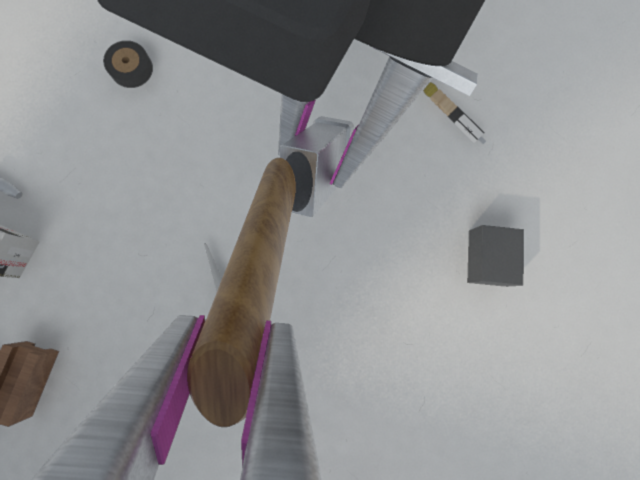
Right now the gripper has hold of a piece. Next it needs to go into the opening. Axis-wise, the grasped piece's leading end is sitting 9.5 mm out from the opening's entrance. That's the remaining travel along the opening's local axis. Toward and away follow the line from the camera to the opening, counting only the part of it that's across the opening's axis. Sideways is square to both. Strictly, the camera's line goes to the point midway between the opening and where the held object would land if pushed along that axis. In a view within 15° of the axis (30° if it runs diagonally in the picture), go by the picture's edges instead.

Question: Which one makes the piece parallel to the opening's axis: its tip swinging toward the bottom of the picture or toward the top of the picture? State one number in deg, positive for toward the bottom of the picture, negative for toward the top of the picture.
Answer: 14
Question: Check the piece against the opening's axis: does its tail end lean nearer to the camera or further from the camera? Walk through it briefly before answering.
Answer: Tip at x=278, y=188
50 mm back along its center line: x=262, y=245
If it were straight, that would be at x=222, y=236
The difference has a component of 18.7 px nearer to the camera
At about 2.01 px/mm, that's 18.7 / 2.01 = 9.3 mm
Its tail end leans asin(9.3 / 50) = 11° that way, so its tip points further from the camera
Final answer: nearer
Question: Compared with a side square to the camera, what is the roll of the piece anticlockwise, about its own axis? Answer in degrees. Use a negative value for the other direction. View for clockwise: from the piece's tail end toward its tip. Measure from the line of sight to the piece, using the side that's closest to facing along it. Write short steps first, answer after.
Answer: Across its tip, its midline runs from x=264, y=186 to x=293, y=189
Square to the camera, that would run from x=264, y=183 to x=292, y=192
So it's rolled about 12° anticlockwise
Final answer: 12
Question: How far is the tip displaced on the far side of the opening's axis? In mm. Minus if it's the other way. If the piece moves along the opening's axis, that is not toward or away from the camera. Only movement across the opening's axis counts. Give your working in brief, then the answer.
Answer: Tip at x=278, y=188, opening at x=296, y=182
Gap along the axis ≈ 9.5 mm
Pushed straight in, it lands at x=286, y=181
Its miss has a component of 6.3 px further from the camera
Scale that way ≈ 1.73 px/mm
Offset = 6.3 / 1.73 = 3.6 mm
Final answer: 3.6
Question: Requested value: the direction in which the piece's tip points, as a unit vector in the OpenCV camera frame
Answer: [0.03, -0.54, 0.84]
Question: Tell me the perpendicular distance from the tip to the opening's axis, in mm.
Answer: 5.3
